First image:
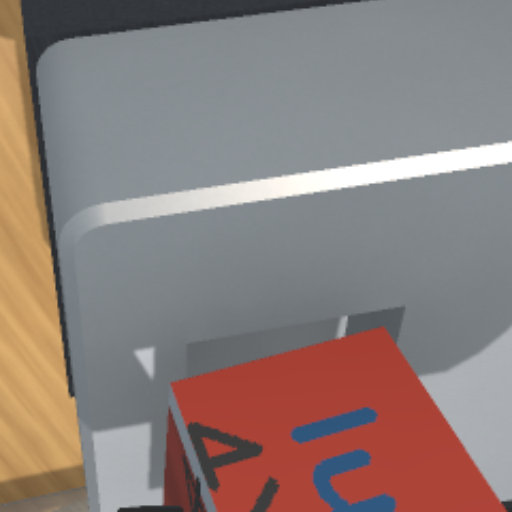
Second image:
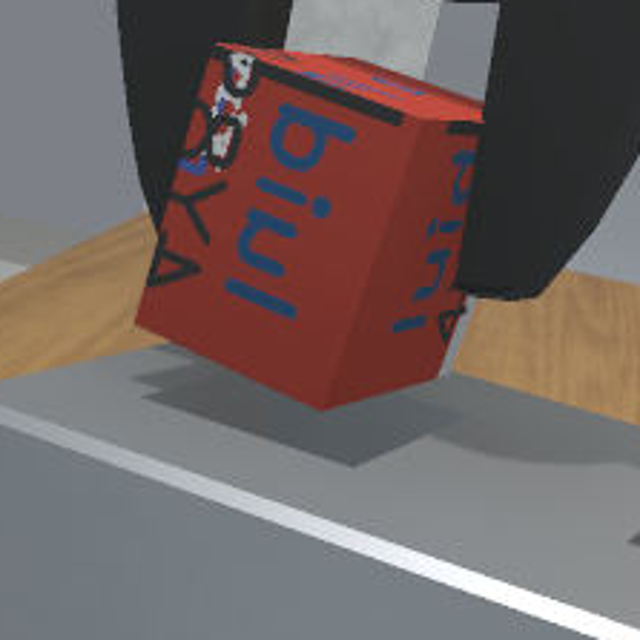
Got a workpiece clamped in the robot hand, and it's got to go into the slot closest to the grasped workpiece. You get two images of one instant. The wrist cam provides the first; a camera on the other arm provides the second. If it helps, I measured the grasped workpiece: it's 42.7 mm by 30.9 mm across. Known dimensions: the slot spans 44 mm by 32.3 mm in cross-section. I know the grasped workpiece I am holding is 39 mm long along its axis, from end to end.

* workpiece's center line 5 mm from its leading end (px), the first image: (279, 478)
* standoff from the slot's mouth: 6.1 mm
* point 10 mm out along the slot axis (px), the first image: (310, 479)
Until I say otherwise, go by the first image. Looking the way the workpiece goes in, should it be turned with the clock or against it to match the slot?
Against it
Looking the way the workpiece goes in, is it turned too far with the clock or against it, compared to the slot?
With it
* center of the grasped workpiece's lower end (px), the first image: (264, 444)
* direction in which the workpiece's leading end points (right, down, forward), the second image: [-0.26, 0.87, 0.43]
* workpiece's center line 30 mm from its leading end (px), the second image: (366, 147)
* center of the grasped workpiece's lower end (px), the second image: (297, 351)
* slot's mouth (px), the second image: (312, 406)
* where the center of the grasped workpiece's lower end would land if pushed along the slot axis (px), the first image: (251, 404)
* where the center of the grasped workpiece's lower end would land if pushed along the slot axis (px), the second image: (289, 391)
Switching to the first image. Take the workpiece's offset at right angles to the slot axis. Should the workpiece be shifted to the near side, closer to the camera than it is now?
No
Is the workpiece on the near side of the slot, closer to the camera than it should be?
Yes
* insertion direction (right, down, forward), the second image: [-0.16, 0.91, 0.38]
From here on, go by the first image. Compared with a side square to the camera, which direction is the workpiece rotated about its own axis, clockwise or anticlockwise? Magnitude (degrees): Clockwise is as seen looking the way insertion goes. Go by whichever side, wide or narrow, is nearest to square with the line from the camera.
clockwise, 19°
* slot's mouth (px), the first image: (286, 413)
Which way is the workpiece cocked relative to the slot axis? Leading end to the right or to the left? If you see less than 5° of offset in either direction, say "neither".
left
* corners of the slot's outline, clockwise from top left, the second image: (139, 396), (280, 357), (470, 416), (353, 468)
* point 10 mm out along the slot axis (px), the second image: (328, 339)
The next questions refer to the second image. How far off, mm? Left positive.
3.9 mm
